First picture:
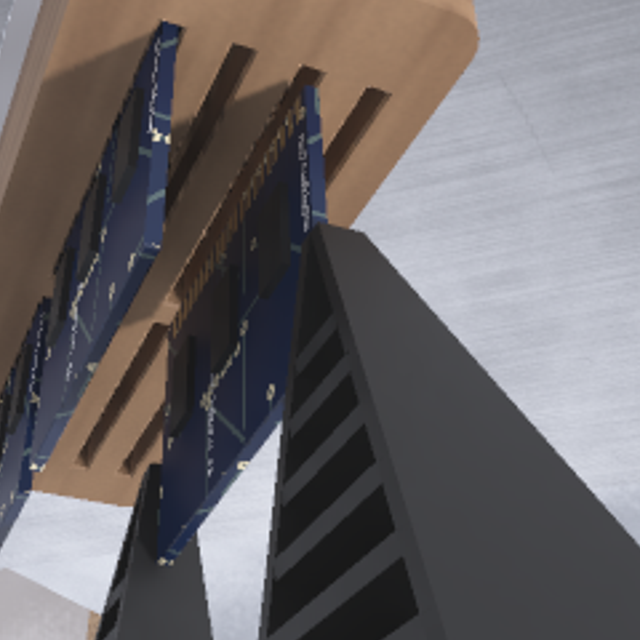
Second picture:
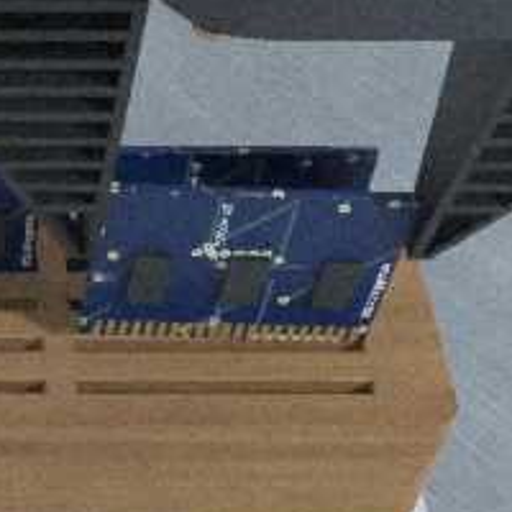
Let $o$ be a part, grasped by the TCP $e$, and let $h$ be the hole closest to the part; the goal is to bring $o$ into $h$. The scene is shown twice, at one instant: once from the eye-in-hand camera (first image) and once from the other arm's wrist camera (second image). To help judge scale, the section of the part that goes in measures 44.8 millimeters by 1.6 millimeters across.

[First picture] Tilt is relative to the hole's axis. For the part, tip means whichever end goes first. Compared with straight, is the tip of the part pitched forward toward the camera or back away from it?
The tip is pitched back away from the camera.
